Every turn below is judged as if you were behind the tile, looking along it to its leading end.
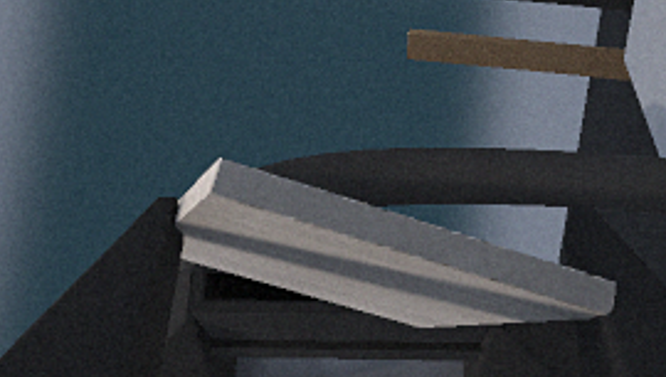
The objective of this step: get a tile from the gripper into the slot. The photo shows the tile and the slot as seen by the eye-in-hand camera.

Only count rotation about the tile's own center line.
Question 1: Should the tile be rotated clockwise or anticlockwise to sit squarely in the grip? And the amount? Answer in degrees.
13° anticlockwise
